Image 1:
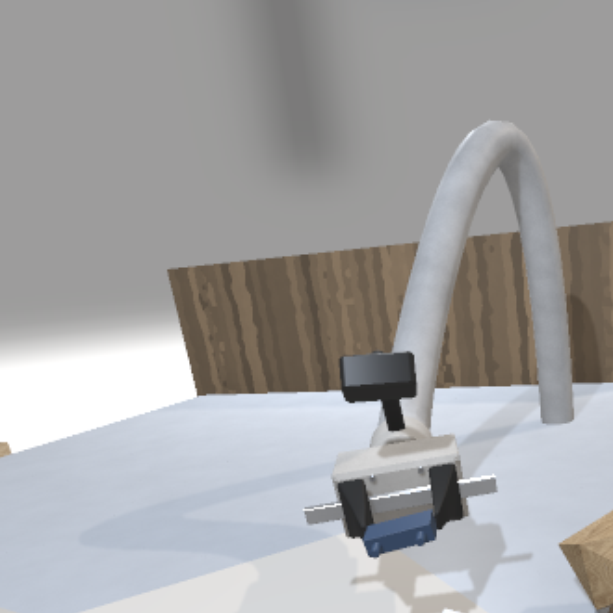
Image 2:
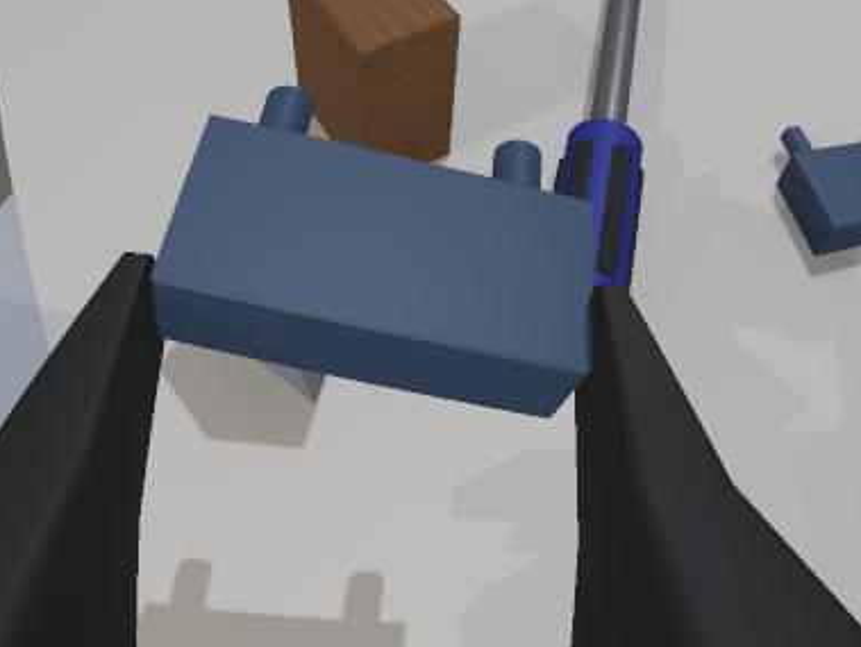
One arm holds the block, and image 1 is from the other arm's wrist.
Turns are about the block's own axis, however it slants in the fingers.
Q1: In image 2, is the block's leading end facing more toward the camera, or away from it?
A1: away

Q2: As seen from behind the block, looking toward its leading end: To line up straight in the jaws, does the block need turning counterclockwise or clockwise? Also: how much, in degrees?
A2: counterclockwise, 7°
